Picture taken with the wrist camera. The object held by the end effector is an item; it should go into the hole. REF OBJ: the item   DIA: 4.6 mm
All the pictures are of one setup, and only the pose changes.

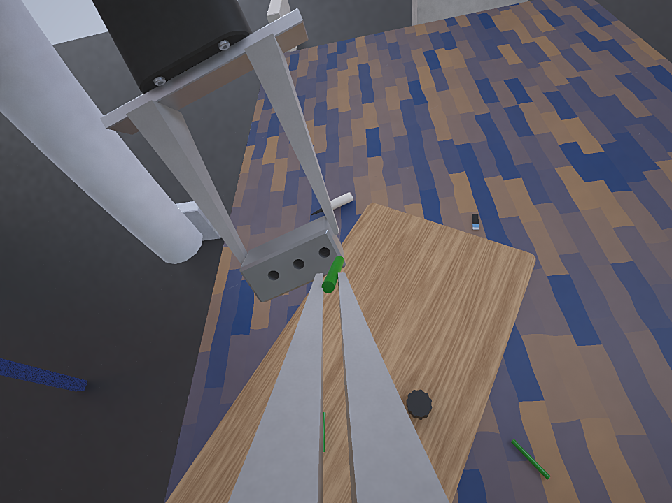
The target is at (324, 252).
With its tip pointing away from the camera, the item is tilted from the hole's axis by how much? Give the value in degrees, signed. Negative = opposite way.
11.9
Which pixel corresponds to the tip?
(339, 260)
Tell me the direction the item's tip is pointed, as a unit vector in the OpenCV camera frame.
[0.11, -0.21, 0.97]

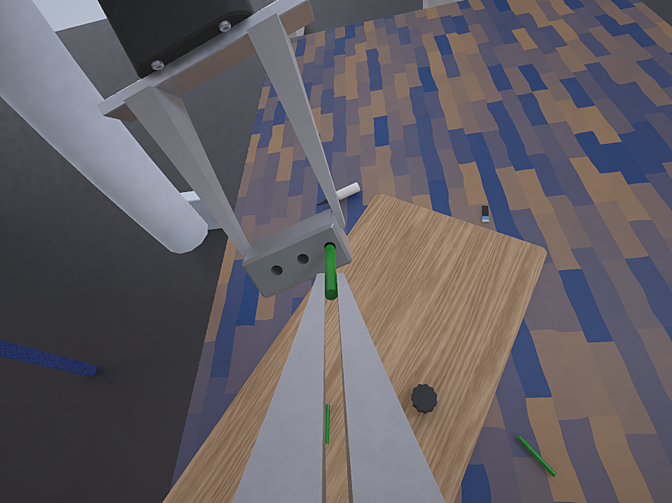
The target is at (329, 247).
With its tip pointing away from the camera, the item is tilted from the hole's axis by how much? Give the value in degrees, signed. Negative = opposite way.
0.0
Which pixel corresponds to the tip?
(329, 249)
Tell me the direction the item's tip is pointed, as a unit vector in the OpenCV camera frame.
[-0.04, -0.43, 0.90]

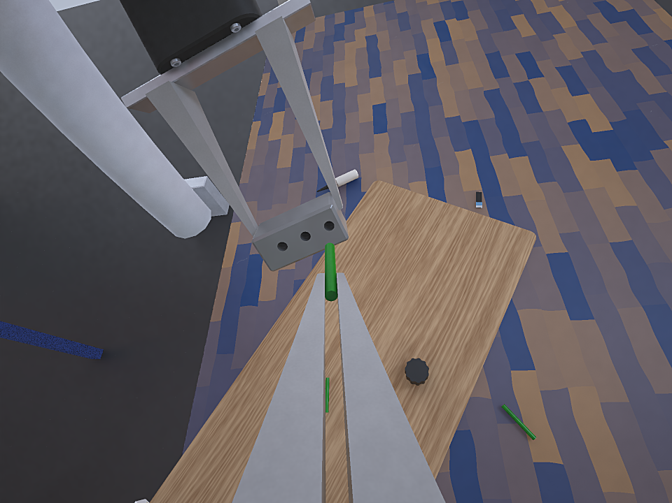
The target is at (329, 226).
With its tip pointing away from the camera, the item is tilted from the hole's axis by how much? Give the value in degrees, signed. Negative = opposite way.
0.0
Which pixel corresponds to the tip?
(329, 247)
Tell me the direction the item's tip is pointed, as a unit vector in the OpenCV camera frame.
[-0.04, -0.46, 0.89]

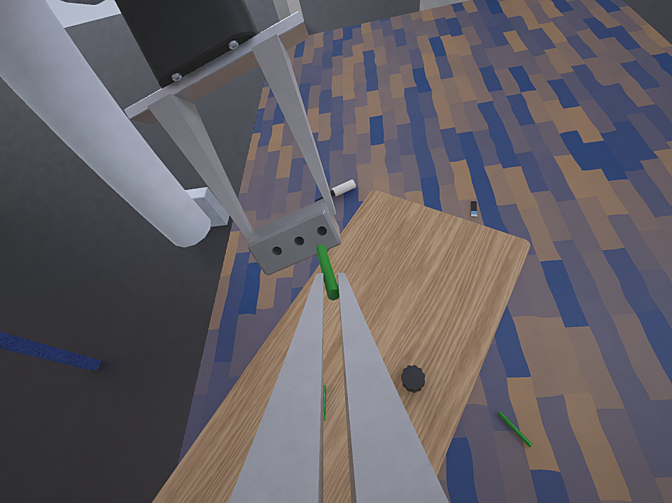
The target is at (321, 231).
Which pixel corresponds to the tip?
(321, 249)
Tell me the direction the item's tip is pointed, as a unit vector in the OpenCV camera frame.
[-0.17, -0.43, 0.89]

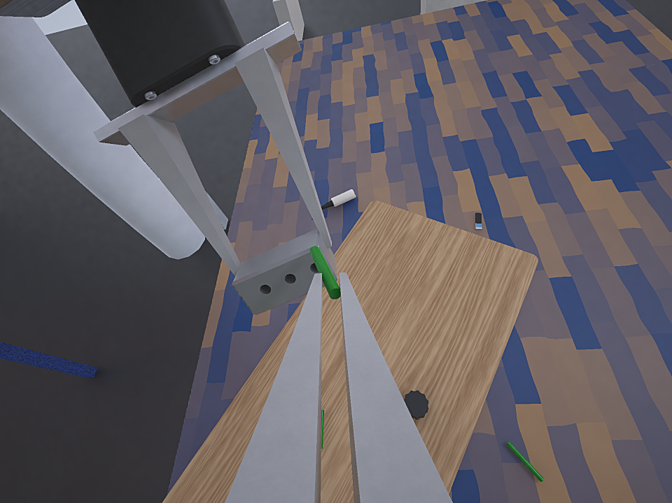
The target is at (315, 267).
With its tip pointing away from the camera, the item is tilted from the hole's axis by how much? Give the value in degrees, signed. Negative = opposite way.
1.9
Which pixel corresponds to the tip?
(314, 250)
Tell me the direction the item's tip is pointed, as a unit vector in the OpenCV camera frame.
[-0.26, -0.40, 0.88]

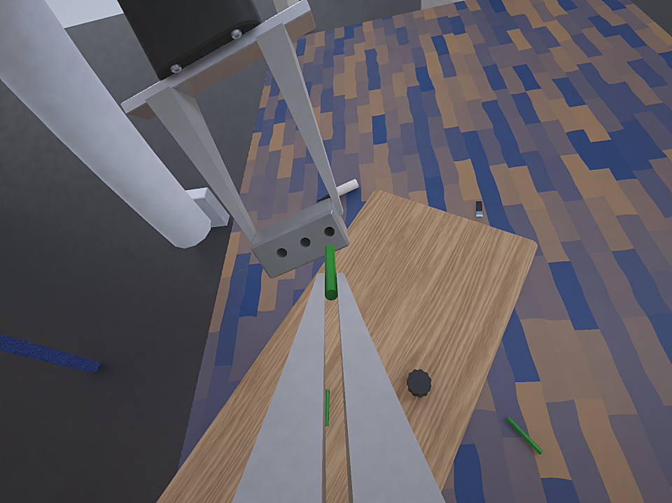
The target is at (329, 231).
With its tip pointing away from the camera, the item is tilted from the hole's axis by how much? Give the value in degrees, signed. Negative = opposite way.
-0.3
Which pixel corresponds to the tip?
(329, 248)
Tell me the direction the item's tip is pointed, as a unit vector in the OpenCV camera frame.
[-0.04, -0.43, 0.90]

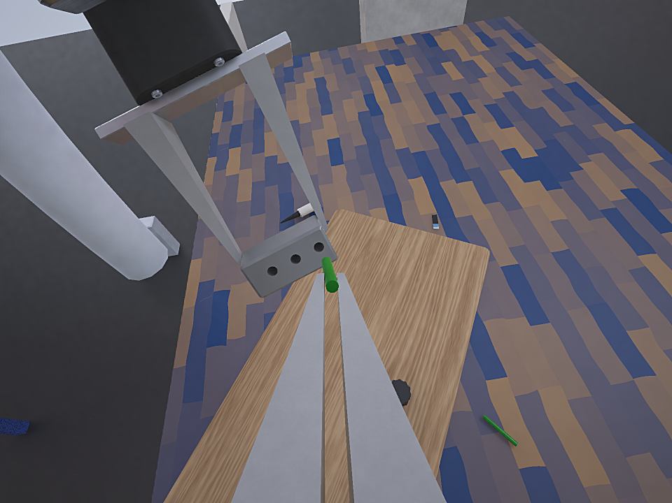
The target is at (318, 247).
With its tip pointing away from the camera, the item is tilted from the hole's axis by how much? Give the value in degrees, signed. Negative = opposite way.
11.7
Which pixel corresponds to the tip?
(326, 261)
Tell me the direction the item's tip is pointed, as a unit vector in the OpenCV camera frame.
[-0.09, -0.19, 0.98]

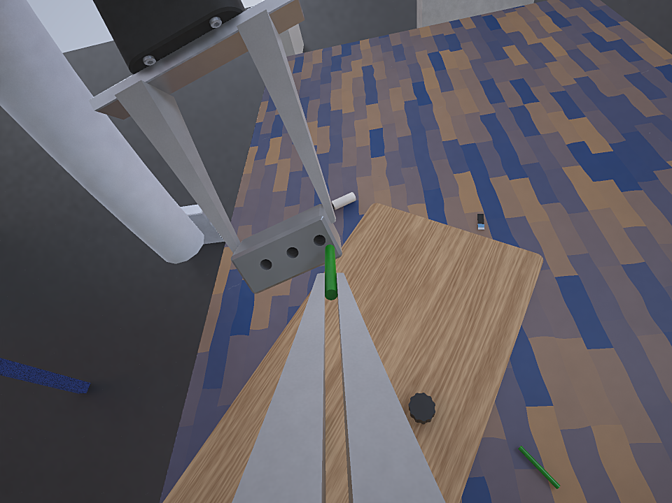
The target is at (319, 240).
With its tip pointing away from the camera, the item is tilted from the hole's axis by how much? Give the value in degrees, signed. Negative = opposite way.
-2.8
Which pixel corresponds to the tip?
(329, 249)
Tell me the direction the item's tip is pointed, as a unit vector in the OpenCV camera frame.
[-0.04, -0.43, 0.90]
